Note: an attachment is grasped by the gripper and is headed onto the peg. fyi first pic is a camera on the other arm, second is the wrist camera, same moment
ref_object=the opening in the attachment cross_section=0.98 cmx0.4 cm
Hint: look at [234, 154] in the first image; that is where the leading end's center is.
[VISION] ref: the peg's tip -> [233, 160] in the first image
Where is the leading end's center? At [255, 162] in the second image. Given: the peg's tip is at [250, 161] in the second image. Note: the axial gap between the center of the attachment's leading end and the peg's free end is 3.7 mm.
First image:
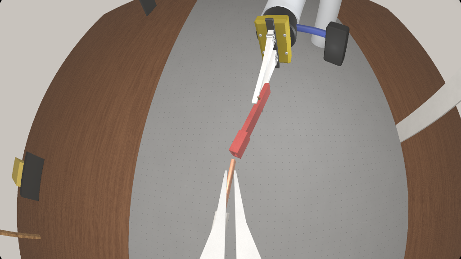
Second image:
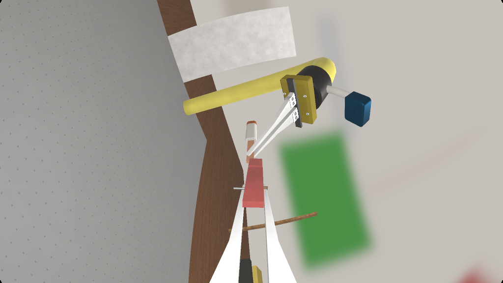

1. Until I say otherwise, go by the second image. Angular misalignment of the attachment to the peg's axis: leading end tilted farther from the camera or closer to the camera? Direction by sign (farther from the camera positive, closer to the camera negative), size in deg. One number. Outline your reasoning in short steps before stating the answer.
If it were straight, the attachment would be seen about 36° from end-on
It's seen about 20° from end-on
Its rear end leans 36 - 20 = 16° closer to the camera, so its leading end points farther from the camera
Answer: 16

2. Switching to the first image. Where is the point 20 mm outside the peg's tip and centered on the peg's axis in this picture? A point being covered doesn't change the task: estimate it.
[237, 141]

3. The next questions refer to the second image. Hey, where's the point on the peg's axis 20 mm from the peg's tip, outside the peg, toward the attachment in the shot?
[249, 172]

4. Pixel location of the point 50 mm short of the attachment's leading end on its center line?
[254, 180]

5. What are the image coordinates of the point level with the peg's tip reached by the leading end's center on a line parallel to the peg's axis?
[255, 160]

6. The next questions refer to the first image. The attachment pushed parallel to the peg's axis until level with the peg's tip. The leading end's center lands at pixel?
[234, 158]

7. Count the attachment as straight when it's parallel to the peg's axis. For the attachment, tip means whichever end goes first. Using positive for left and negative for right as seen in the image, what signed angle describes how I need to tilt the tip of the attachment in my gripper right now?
-15°

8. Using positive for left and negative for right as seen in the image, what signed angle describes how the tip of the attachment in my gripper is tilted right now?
15°
